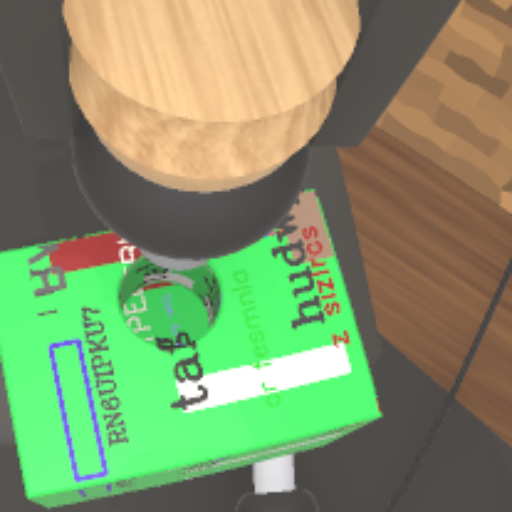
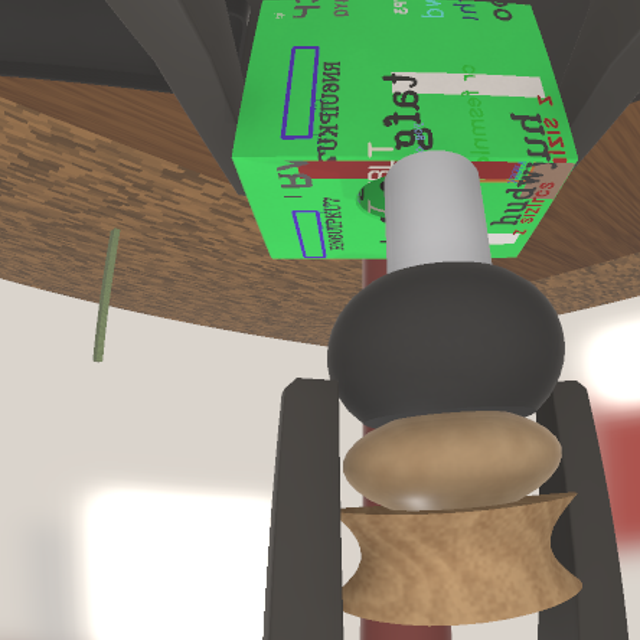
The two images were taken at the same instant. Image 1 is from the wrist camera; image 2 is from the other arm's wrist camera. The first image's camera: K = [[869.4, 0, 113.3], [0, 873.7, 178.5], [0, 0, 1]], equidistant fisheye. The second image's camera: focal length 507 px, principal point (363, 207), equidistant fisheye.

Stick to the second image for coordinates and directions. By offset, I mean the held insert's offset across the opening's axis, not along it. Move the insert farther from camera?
Yes

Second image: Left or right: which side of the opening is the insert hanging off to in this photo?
right

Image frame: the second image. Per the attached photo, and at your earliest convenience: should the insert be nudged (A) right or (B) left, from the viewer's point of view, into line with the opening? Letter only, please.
B

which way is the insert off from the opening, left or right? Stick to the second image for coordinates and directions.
right

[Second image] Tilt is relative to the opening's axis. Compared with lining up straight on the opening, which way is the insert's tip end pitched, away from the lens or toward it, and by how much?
Away from the lens, 2°

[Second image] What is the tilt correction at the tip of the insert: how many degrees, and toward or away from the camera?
2° toward the camera
